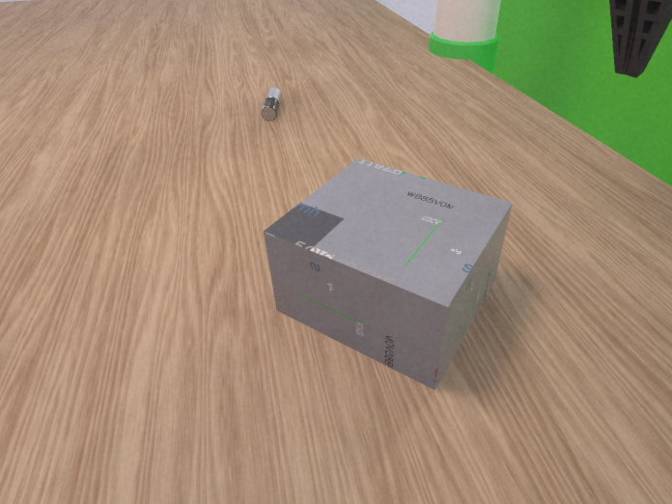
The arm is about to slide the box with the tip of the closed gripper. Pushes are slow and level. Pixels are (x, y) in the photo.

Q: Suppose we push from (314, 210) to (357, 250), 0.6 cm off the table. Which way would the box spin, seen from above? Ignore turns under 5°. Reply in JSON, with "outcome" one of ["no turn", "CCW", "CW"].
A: {"outcome": "no turn"}
